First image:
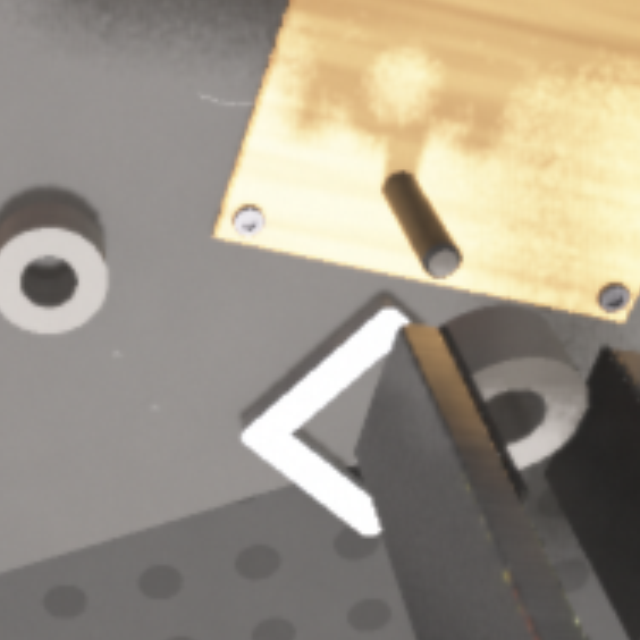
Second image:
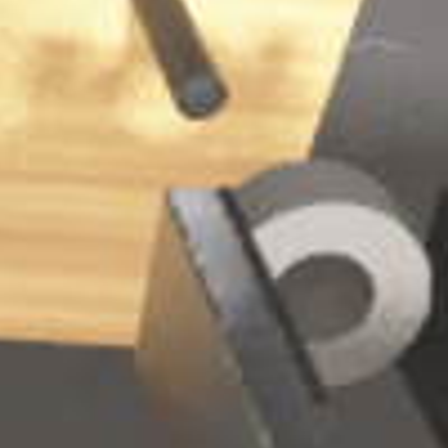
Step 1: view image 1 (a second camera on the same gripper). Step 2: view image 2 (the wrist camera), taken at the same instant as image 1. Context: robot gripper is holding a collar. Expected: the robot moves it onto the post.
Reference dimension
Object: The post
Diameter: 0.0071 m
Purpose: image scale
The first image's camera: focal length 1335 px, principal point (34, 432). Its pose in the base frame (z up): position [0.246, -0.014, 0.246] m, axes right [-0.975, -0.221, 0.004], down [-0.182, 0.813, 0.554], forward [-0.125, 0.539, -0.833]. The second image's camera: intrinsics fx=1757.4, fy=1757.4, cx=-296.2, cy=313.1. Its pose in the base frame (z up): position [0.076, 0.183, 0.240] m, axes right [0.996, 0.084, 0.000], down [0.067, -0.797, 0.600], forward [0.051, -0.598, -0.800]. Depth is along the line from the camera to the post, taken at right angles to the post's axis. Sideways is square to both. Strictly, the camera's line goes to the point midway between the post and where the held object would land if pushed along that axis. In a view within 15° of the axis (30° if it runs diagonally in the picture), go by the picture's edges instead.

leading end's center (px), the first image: (480, 364)
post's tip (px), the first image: (443, 263)
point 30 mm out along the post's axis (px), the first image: (493, 350)
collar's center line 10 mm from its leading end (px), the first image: (502, 407)
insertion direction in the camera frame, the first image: [0.00, -0.55, 0.83]
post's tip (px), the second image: (202, 101)
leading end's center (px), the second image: (299, 249)
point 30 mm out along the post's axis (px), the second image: (259, 228)
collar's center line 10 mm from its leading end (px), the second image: (317, 288)
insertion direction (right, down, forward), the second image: [0.00, -0.60, 0.80]
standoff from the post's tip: 35 mm
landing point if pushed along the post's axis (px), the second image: (229, 100)
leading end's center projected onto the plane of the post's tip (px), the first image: (424, 262)
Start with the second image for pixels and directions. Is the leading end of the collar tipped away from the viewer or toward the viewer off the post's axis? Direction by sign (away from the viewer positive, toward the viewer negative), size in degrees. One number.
10
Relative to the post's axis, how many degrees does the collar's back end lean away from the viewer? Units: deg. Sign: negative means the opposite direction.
-10
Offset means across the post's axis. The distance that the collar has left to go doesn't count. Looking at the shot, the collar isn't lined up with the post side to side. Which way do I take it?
Left
